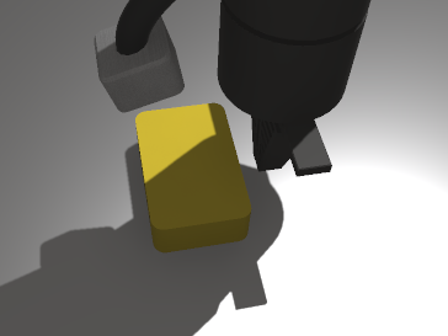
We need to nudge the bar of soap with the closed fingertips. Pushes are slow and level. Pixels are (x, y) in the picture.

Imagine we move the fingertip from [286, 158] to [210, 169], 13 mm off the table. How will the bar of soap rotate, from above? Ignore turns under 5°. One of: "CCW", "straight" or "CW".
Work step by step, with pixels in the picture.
In the picture, it goes mostly left.
The center of mass is at [190, 174].
The push's line passes through the center of mass.
Pushing left, through the center of mass, slides it with almost no turn.
Answer: straight
